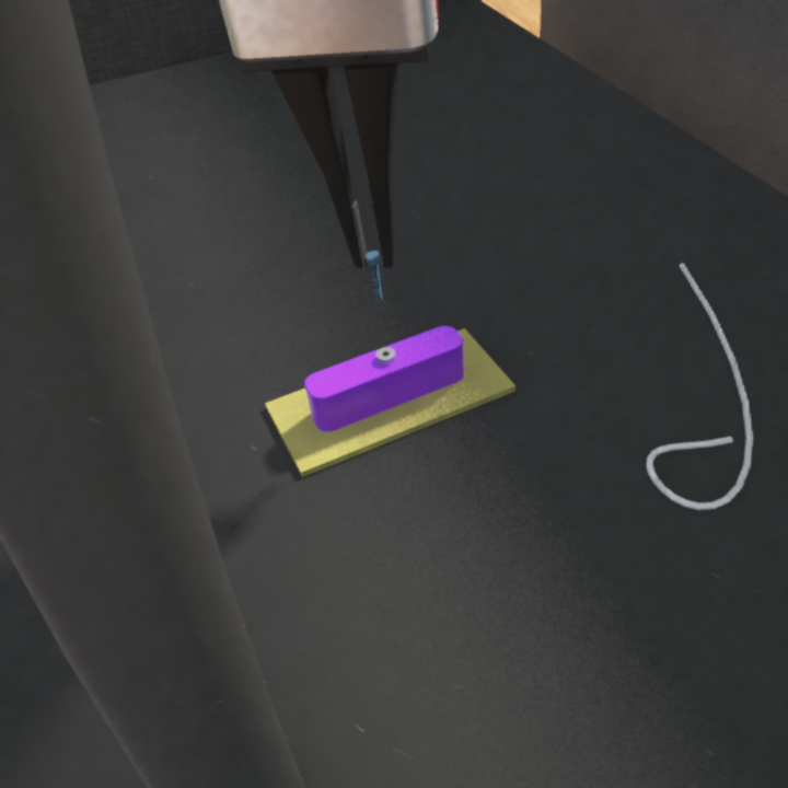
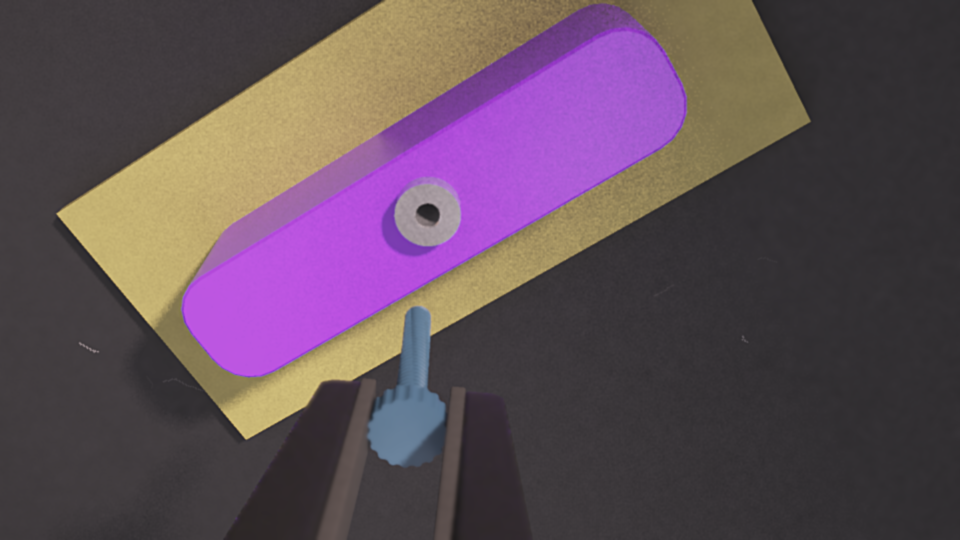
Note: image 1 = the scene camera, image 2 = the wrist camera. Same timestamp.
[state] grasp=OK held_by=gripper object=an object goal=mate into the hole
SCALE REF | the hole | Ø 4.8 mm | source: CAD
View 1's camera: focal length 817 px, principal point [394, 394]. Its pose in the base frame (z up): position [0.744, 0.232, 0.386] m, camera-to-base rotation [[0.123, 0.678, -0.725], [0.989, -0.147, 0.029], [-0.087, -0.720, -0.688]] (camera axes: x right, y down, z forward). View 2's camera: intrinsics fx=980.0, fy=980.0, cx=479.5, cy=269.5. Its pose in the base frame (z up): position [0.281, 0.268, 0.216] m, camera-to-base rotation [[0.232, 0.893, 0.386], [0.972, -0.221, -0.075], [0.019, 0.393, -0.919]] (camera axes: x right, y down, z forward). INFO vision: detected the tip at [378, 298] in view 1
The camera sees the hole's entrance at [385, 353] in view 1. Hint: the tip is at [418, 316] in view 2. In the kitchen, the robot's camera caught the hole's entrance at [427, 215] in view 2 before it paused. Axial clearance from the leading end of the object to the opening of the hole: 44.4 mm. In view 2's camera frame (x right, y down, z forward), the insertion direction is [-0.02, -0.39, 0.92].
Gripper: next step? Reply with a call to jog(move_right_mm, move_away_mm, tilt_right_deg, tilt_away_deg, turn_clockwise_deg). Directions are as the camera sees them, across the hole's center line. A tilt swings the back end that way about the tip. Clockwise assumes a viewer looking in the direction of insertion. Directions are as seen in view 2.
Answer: jog(0.1, 0.1, 0, 0, 0)
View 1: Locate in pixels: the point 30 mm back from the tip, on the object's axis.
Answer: [373, 257]
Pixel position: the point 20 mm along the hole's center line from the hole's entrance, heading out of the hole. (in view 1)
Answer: [382, 329]
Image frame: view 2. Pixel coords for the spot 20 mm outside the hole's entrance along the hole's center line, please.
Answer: [424, 255]
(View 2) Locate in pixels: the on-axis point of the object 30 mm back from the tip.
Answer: [408, 425]
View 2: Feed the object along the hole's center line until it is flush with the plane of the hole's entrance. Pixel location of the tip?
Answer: [427, 214]
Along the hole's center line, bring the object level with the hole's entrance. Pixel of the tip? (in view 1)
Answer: [385, 353]
